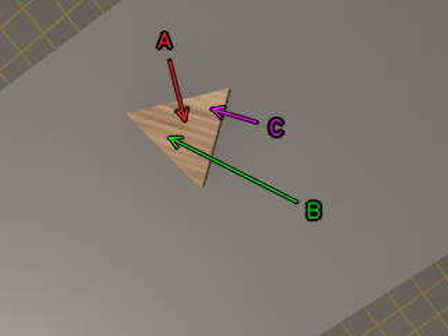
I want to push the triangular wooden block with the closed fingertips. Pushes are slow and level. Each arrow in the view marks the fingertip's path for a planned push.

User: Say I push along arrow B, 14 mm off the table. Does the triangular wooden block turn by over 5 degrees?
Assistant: Yes
